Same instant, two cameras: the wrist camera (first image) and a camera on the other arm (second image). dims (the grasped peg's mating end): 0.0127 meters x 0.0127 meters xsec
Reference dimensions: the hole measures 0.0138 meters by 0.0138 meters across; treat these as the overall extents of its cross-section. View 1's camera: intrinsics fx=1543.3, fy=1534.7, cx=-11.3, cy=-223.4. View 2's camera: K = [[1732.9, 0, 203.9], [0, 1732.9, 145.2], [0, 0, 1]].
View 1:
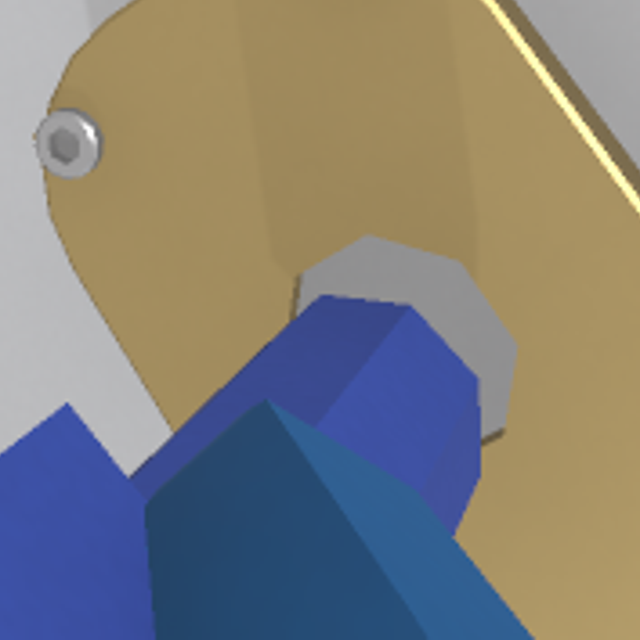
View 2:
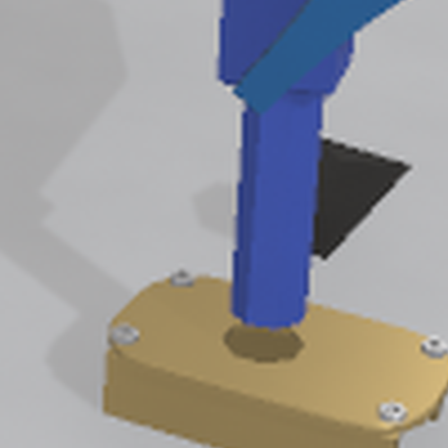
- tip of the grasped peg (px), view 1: [367, 410]
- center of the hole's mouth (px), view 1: [396, 354]
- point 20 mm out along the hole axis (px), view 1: [304, 489]
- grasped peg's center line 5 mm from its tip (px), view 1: [347, 437]
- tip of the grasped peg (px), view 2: [268, 311]
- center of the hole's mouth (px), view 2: [263, 341]
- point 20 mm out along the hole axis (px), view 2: [272, 241]
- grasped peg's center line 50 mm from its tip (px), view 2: [288, 37]
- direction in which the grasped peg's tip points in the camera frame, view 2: [-0.05, 0.94, 0.34]
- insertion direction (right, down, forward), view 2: [-0.06, 0.91, 0.41]
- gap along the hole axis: 7 mm
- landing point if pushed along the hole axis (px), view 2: [265, 344]
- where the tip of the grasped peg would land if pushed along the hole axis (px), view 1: [393, 369]

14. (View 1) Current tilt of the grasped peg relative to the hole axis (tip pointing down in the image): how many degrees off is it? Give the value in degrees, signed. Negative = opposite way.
+4

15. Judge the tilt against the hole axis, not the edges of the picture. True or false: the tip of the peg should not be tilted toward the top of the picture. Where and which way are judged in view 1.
False

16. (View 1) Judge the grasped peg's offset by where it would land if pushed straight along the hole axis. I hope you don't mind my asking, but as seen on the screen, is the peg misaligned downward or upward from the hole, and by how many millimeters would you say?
Downward, 1 mm

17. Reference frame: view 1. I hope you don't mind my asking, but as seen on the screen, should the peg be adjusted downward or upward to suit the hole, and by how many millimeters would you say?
Upward, 1 mm
